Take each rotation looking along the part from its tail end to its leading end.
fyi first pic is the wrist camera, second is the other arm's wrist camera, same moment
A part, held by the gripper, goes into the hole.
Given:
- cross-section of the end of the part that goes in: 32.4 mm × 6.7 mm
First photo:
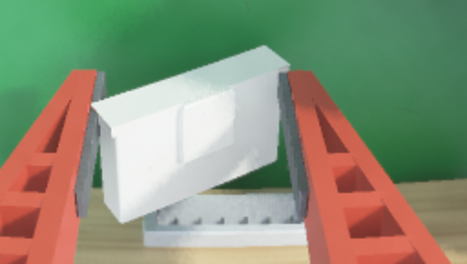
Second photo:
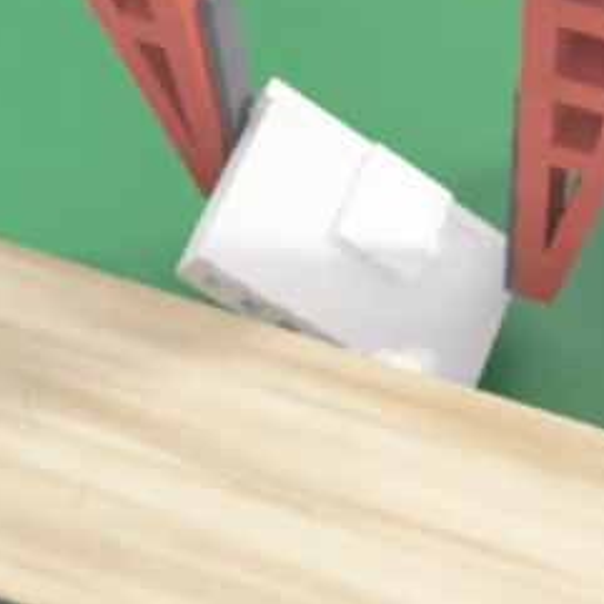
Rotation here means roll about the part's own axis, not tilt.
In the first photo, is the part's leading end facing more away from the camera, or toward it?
Away
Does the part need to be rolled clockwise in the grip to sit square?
Yes
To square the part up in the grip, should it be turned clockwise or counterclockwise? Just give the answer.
Clockwise
